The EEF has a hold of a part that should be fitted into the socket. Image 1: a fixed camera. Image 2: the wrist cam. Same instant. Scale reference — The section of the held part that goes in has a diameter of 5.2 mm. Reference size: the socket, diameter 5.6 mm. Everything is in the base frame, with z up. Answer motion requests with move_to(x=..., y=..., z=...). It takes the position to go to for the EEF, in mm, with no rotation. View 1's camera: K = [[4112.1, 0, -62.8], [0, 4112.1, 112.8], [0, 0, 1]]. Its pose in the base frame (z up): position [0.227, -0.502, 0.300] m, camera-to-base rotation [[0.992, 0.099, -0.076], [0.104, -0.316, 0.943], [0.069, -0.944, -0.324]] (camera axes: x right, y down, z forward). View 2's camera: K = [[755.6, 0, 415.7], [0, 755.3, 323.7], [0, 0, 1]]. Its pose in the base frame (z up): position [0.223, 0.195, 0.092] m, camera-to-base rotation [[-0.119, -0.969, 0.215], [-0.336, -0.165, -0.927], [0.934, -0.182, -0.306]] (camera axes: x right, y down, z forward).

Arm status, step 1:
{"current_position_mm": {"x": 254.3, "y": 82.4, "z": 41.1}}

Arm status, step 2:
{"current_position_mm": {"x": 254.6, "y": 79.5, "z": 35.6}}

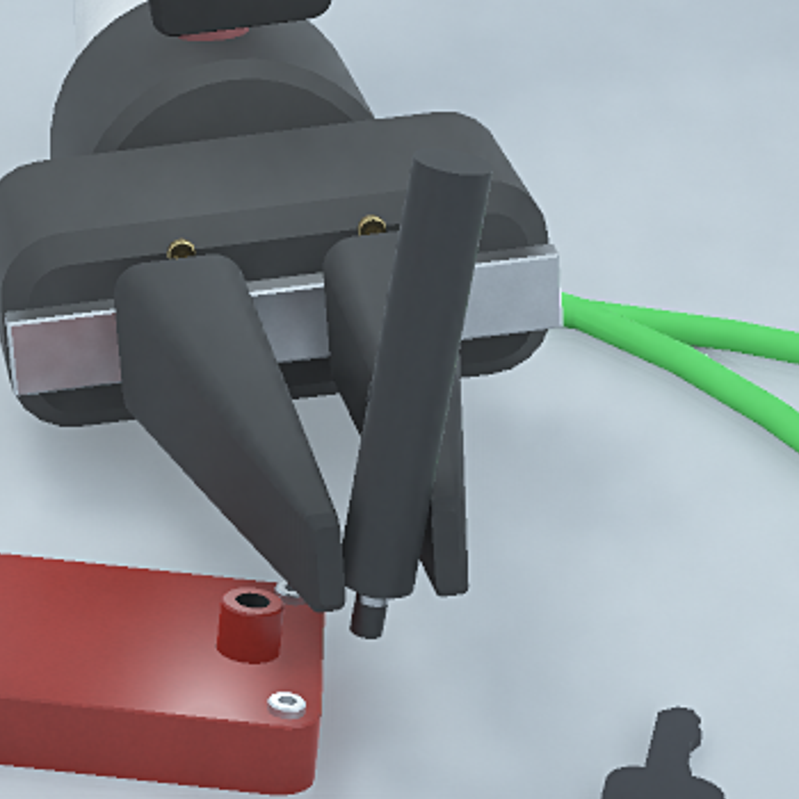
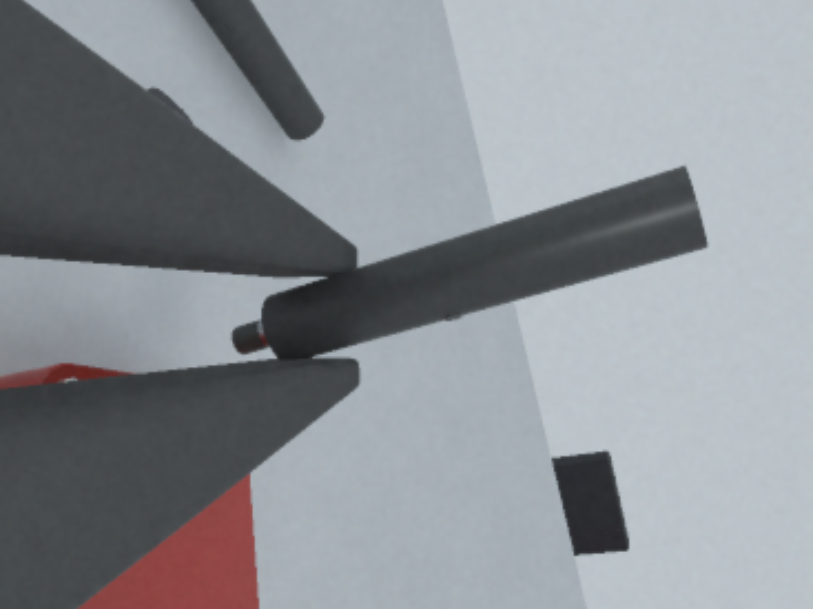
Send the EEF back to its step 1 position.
move_to(x=254.3, y=82.4, z=41.1)
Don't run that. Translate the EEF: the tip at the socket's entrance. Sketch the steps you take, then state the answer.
Now at {"x": 254.6, "y": 79.5, "z": 35.6}
Move by {"x": -17.7, "y": 9.3, "z": -1.1}
x: 254.6 - 17.7 = 236.9
y: 79.5 + 9.3 = 88.8
z: 35.6 - 1.1 = 34.5
=> move_to(x=236.9, y=88.8, z=34.5)
